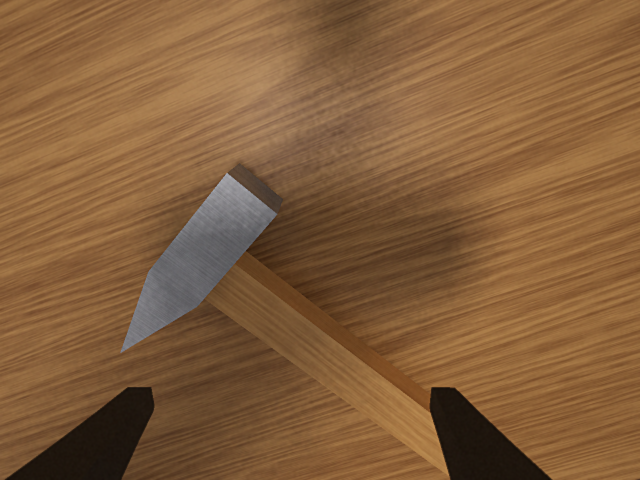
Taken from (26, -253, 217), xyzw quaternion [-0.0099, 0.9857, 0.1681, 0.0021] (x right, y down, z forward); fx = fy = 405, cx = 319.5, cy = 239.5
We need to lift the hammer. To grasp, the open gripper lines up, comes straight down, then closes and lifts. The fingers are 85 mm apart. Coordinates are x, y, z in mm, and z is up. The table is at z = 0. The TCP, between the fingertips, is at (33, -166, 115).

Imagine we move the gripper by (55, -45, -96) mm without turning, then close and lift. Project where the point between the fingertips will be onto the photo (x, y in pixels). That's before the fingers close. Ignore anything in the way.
(193, 184)

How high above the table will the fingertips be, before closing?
19 mm

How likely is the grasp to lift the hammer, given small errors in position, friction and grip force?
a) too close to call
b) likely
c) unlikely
c
